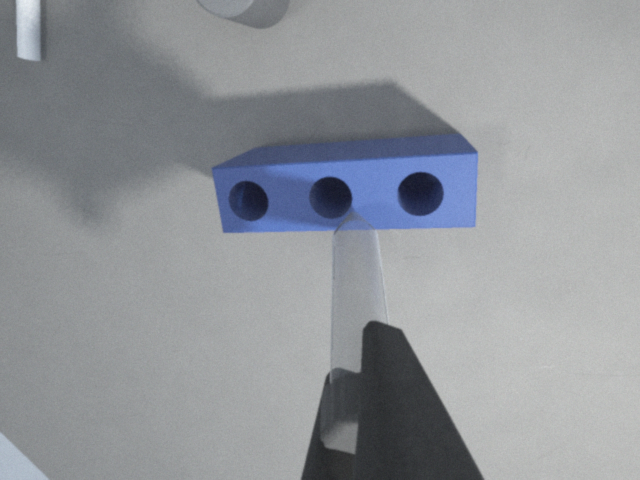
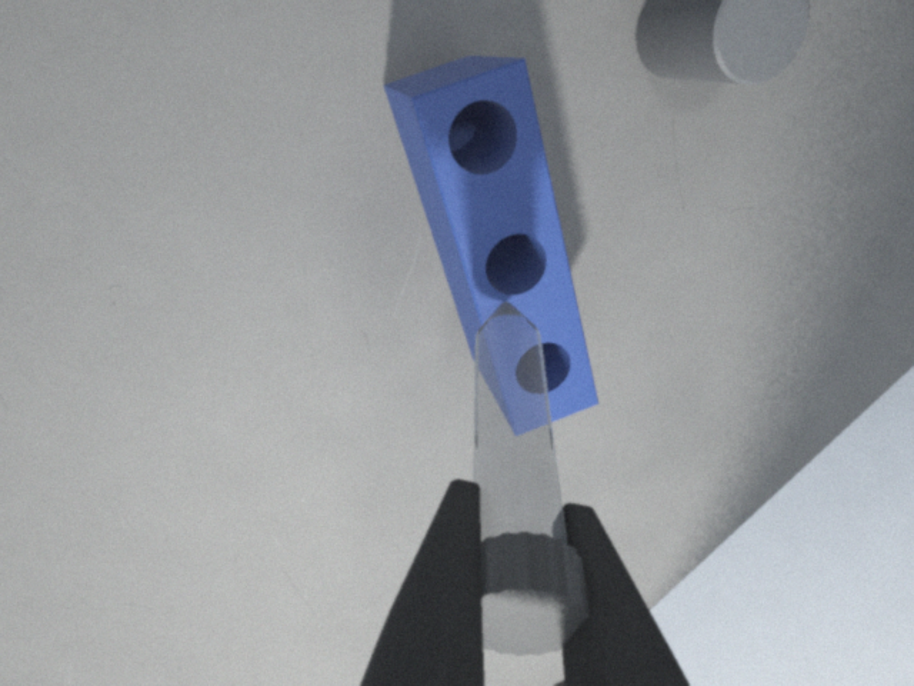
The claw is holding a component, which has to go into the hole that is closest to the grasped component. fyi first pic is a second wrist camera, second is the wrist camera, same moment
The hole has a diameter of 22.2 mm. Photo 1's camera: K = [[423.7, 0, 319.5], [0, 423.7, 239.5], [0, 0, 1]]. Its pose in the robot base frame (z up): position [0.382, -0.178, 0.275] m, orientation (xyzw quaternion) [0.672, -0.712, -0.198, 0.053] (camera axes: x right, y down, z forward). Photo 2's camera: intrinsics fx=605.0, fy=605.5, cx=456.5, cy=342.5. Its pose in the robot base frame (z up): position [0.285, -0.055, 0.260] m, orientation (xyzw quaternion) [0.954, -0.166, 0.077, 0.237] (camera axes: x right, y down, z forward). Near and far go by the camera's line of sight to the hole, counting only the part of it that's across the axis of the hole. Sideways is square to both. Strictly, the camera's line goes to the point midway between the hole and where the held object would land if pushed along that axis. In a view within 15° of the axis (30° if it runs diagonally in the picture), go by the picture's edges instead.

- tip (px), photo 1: [353, 215]
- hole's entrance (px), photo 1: [330, 198]
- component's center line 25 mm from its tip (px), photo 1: [355, 247]
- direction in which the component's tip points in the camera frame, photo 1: [0.03, -0.61, 0.79]
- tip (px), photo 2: [506, 308]
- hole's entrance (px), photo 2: [516, 265]
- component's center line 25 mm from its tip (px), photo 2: [508, 353]
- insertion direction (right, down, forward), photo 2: [-0.23, -0.43, 0.88]
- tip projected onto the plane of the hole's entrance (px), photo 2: [502, 303]
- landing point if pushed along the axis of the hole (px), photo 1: [354, 213]
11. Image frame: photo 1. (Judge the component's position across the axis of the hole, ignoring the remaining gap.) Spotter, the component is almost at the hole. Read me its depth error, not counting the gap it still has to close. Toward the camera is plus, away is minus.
-1 mm
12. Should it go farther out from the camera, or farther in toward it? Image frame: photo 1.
Farther in toward the camera, 1 mm.
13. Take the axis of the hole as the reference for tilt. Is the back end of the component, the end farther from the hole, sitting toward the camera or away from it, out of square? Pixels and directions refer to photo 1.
Away from it
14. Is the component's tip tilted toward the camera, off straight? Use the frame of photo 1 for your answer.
Yes.
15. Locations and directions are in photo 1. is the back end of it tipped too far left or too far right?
right
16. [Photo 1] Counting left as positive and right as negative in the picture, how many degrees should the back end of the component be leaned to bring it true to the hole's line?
14.9°
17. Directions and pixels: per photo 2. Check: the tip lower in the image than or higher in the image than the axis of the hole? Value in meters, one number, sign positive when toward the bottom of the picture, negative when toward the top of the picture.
0.014
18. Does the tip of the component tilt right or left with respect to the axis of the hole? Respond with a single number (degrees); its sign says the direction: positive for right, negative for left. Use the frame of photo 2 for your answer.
14.6
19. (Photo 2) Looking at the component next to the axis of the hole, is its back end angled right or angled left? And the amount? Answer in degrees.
14.6 degrees left
